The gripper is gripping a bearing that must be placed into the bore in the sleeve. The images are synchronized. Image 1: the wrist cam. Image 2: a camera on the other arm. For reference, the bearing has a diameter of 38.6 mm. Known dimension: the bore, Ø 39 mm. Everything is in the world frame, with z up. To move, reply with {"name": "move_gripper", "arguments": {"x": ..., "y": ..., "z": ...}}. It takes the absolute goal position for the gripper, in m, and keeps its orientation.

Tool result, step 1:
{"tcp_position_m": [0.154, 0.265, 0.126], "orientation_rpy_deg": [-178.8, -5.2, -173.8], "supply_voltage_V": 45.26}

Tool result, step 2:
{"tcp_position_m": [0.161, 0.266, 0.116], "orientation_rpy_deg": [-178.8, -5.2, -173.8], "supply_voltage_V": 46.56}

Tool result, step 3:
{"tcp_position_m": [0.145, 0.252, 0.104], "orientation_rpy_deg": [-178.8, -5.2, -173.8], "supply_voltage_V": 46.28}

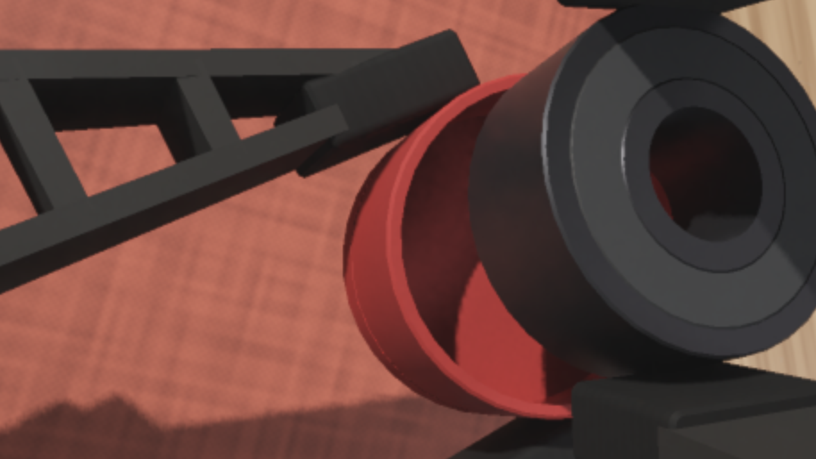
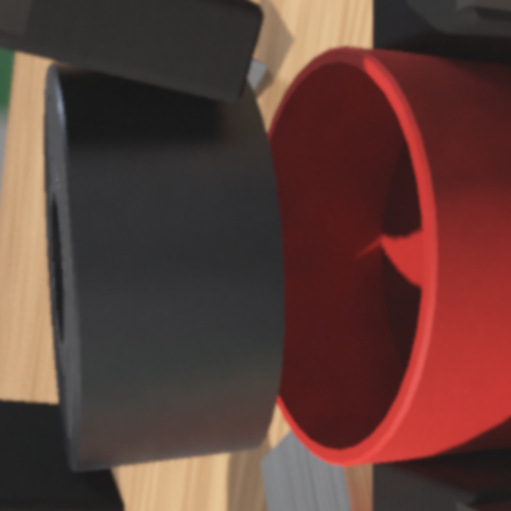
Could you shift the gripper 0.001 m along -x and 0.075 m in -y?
{"name": "move_gripper", "arguments": {"x": 0.144, "y": 0.177, "z": 0.104}}

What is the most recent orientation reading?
[-178.8, -5.2, -173.8]

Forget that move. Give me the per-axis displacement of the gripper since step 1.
[-0.009, -0.013, -0.022]
